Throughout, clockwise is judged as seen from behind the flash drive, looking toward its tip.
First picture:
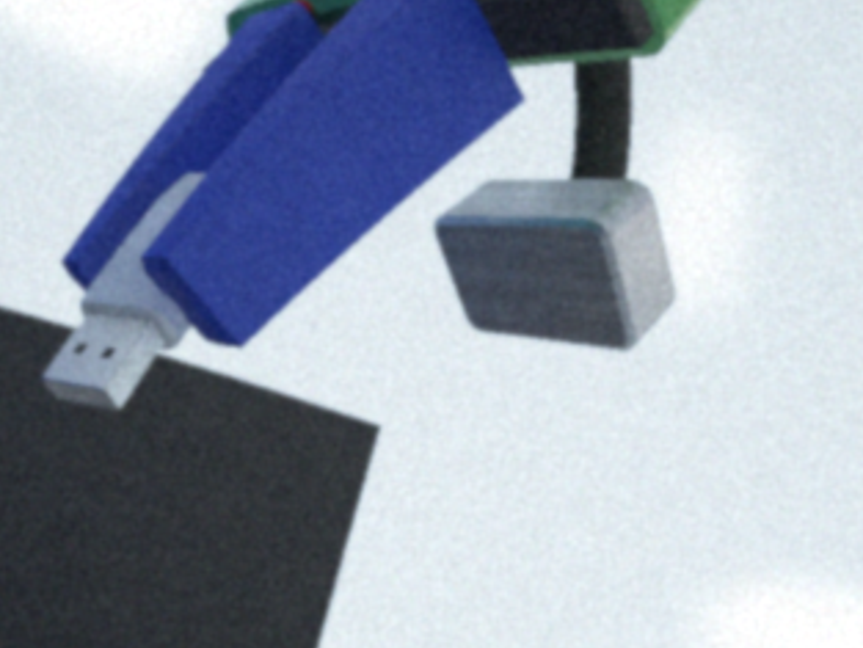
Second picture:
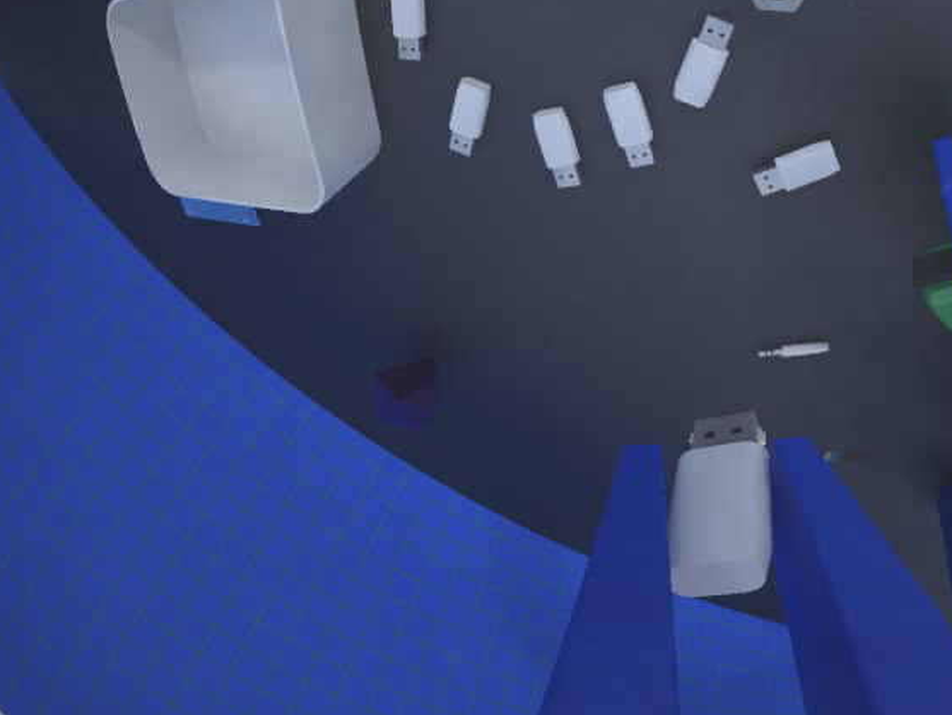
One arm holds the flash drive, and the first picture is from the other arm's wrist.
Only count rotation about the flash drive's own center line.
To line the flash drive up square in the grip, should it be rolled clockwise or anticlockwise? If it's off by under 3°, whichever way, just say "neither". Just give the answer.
Clockwise
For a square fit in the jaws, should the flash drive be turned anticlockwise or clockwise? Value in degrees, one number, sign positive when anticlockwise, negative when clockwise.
-17
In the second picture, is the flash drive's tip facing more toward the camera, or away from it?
Away
